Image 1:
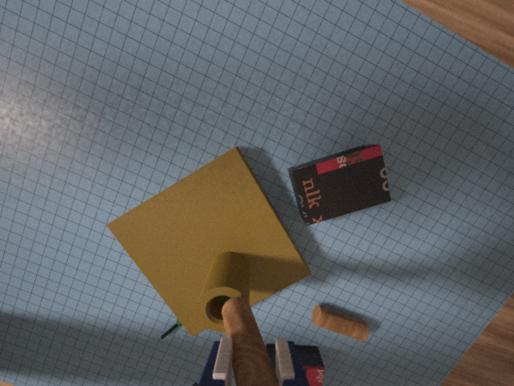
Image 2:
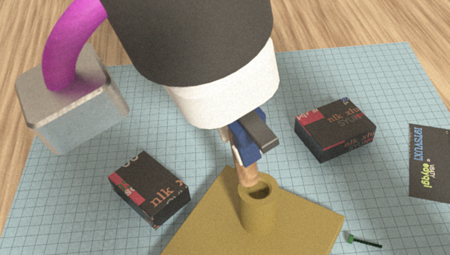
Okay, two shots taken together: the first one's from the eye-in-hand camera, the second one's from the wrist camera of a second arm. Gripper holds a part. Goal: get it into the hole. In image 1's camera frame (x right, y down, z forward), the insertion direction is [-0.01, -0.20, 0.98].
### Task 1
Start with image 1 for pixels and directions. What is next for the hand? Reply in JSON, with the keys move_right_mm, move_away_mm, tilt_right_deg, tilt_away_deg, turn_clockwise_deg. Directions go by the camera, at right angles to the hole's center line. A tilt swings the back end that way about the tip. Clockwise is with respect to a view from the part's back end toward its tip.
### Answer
{"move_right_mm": -6.8, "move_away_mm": 4.5, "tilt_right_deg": -16, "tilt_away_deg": 2, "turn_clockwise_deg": 0}
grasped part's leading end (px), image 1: (235, 309)
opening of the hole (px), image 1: (222, 310)
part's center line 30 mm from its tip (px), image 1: (251, 362)
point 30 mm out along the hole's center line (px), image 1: (213, 363)
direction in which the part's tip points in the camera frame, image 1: [-0.28, -0.20, 0.94]
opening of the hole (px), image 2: (258, 188)
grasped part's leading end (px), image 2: (248, 179)
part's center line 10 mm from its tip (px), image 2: (246, 168)
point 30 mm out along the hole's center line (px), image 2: (258, 161)
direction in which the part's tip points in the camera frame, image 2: [0.18, 0.83, 0.52]
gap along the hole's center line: 3 mm
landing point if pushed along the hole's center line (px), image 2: (248, 182)
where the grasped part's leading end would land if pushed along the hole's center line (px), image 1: (236, 304)

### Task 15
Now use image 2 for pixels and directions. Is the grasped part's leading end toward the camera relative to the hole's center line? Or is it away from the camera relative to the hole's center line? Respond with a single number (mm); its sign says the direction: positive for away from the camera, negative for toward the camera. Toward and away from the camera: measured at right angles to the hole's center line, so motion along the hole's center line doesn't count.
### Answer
5
